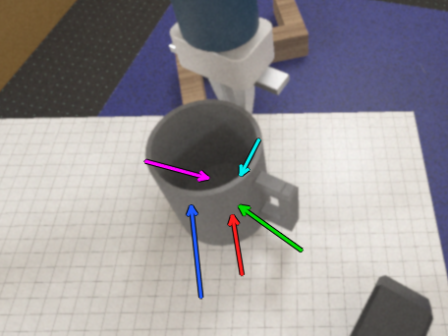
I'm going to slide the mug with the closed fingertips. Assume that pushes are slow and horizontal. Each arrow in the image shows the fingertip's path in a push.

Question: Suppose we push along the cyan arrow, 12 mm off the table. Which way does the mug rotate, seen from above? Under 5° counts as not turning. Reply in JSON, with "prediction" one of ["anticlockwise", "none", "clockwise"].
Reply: {"prediction": "none"}
